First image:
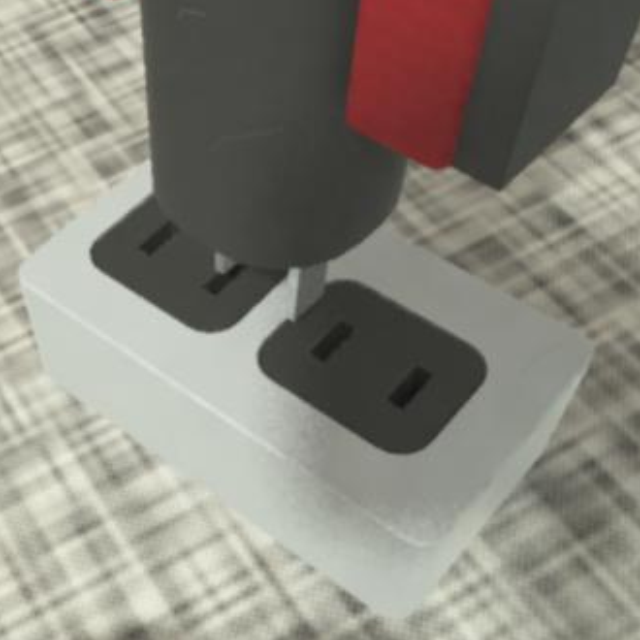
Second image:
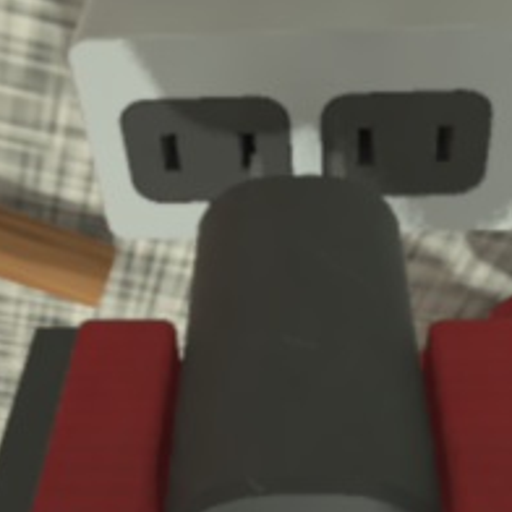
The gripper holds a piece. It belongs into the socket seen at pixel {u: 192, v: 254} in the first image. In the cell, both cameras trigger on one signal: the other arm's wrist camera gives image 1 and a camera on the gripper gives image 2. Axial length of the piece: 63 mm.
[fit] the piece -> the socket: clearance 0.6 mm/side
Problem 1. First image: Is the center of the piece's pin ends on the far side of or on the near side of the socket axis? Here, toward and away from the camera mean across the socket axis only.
Near side
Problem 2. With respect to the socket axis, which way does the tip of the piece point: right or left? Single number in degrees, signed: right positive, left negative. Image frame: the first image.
-0.9
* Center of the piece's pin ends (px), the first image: (268, 283)
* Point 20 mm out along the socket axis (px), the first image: (187, 142)
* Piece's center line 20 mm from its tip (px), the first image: (277, 167)
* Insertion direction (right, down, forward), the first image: [0.06, 0.50, 0.87]
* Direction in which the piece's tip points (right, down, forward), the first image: [0.04, 0.49, 0.87]
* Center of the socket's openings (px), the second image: (208, 152)
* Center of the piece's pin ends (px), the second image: (297, 167)
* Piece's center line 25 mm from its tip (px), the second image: (299, 284)
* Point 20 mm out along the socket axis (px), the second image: (196, 239)
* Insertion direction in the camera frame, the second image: [0.00, -0.62, 0.79]
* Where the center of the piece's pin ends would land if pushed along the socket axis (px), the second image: (297, 152)
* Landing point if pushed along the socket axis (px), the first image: (267, 302)
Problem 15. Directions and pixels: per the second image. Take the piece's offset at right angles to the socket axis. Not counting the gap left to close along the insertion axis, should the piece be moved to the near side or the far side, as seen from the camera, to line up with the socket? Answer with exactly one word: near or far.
far
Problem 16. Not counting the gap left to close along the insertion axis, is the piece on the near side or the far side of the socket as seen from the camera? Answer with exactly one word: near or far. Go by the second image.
near
